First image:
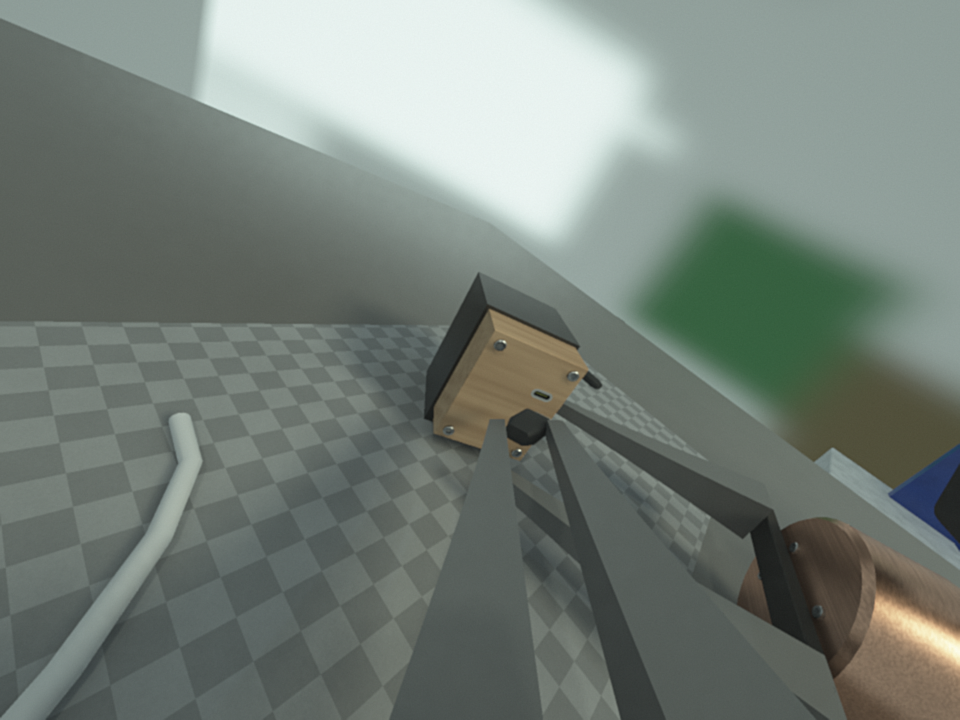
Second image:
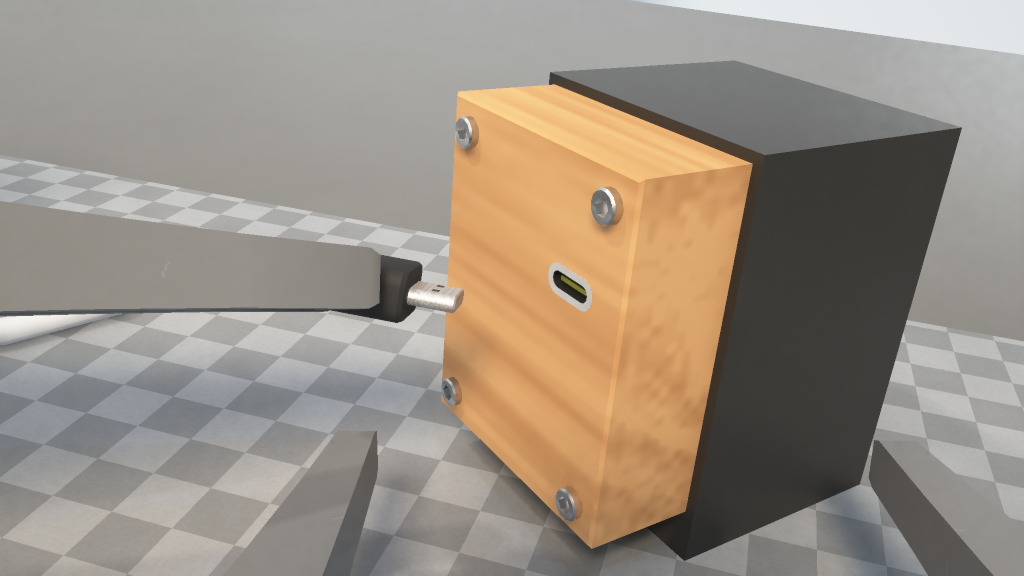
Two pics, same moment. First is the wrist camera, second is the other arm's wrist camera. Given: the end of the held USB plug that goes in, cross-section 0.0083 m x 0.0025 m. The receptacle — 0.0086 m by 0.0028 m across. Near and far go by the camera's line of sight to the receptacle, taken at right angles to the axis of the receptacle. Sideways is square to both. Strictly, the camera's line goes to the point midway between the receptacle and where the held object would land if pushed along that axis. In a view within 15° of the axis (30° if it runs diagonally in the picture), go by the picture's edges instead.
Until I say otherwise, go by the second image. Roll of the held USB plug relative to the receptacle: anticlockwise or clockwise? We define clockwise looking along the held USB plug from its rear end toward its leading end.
anticlockwise

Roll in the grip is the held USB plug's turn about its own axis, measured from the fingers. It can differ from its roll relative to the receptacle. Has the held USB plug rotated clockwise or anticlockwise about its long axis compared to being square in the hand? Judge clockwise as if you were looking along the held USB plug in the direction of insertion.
clockwise

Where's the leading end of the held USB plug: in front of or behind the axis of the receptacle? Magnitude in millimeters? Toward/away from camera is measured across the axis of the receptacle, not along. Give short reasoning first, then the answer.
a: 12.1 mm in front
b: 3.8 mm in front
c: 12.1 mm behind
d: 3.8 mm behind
The second image: leading end at [459, 301], receptacle at [569, 286]
The first image: leading end at [542, 417], receptacle at [541, 395]
Let g be the gap along the axis, d the offset away from the second image's camera, and s the offset downward in the second image
s ≈ -1.2 mm
In the second image it looks 15.9 mm out along the axis: 0.82 g + 0.57 d = 15.9
In the first image it looks -3.2 mm across the axis (right is positive): -0.94 d - 0.33 s = -3.2
Solving: g = 16.7 mm, d = 3.8 mm
Final answer: d

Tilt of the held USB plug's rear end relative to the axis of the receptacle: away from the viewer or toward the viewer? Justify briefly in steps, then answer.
If it were straight, the held USB plug would be seen about 62° from end-on
It's seen about 97° from end-on
Its rear end leans 97 - 62 = 35° away from the viewer, so its leading end points toward the viewer
Final answer: away
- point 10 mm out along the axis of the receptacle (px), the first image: [547, 408]
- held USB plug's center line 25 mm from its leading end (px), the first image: [518, 433]
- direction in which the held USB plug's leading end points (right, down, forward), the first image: [0.49, -0.10, 0.87]
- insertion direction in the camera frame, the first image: [-0.09, -0.51, 0.86]
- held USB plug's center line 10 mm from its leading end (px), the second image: [391, 288]
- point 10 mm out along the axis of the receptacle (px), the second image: [513, 298]
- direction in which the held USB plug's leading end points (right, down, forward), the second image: [0.98, 0.18, -0.07]
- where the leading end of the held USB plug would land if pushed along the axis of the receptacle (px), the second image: [554, 281]
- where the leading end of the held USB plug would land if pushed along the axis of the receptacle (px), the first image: [533, 394]

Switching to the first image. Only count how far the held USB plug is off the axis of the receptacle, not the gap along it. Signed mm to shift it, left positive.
-3.2 mm
